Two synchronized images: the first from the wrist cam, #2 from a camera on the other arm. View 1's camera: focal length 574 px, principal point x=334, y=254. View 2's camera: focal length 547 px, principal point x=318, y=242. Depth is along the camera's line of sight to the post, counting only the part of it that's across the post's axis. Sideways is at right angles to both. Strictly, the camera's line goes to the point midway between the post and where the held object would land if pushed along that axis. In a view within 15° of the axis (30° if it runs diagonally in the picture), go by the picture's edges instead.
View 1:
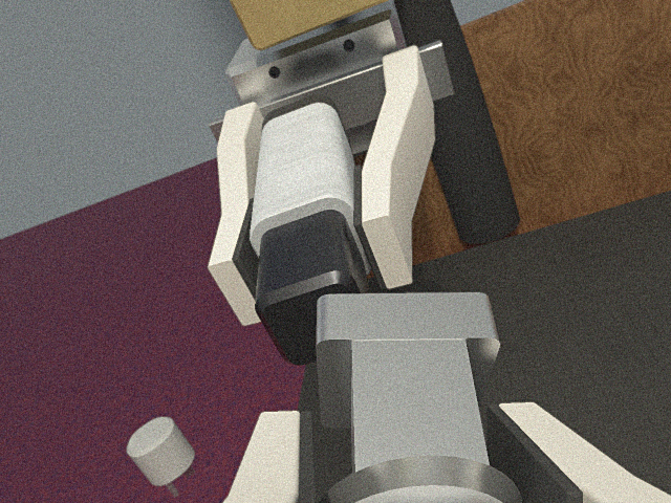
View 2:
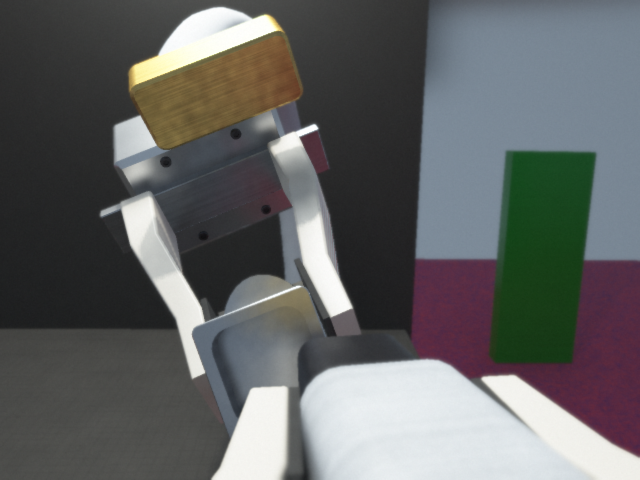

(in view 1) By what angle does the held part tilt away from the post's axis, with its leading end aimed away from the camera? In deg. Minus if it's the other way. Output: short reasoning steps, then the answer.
Leading end at x=398, y=342
30 mm back along its center line: x=411, y=489
If it were straight, that would be at x=426, y=468
The difference has a component of 22.6 px further from the camera
At about 3.63 px/mm, that's 22.6 / 3.63 = 6.2 mm
Its tail end leans asin(6.2 / 30) = 12° that way, so its leading end points nearer to the camera
So: -12
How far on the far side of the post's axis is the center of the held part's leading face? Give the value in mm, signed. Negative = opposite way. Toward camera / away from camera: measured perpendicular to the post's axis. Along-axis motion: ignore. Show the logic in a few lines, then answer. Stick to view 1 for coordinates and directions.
View 1: leading end at x=398, y=342, post at x=317, y=326
View 2: leading end at x=269, y=364, post at x=349, y=383
Let g be the gap along the axis, d the offset away from view 1's camera, and s the offset to the right in view 1
s ≈ 17.0 mm
In view 1 it looks 4.3 mm out along the axis: 0.66 g + 0.75 d - 0.07 s = 4.3
In view 2 it looks 14.5 mm out along the axis: 0.39 g - 0.89 d + 0.24 s = 14.5
Solving: g = 14.4 mm, d = -5.4 mm
So: -5.4
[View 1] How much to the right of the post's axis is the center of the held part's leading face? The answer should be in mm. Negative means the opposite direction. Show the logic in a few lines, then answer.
Leading end at x=398, y=342, post at x=317, y=326
Gap along the axis ≈ 14.6 mm
Pushed straight on, it lands at x=388, y=298
Its miss has a component of 73.9 px to the right
Scale that way ≈ 4.35 px/mm
Offset = 73.9 / 4.35 = 17.0 mm
So: 17.0
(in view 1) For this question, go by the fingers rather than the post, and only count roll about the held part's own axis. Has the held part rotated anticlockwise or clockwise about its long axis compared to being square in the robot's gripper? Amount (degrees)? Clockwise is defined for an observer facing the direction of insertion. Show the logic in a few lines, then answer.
Across its leading end, its midline runs from x=319, y=343 to x=476, y=341
Square in the fingers, that would run from x=319, y=341 to x=476, y=343
So it's rolled about 2° anticlockwise
So: 2 deg anticlockwise
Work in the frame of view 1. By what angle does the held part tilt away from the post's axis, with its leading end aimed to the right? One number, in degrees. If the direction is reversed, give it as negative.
5
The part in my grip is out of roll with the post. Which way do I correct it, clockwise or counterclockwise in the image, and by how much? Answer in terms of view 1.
Counterclockwise, by 19°.
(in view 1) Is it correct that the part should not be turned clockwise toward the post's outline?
Yes
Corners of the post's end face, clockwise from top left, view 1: x=259, y=308, x=344, y=280, x=372, y=343, x=293, y=368
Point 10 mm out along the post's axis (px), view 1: x=319, y=356
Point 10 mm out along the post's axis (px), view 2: x=341, y=370
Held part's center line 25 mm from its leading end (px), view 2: x=275, y=353
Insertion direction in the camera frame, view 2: [0.15, 0.09, -0.98]
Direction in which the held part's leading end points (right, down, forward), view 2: [0.01, -0.09, -1.00]
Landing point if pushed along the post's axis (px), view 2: x=273, y=384
